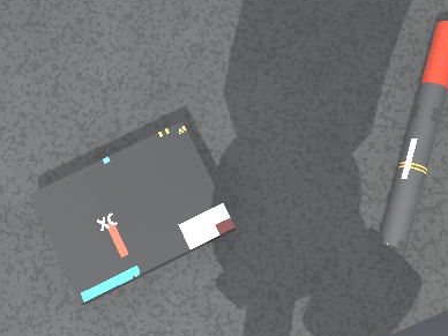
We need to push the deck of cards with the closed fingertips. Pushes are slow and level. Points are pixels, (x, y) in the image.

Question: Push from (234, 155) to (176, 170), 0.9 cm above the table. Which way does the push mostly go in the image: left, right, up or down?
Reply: left

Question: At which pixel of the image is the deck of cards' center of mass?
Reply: (133, 213)

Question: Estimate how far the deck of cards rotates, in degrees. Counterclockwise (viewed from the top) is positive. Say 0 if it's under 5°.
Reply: 12
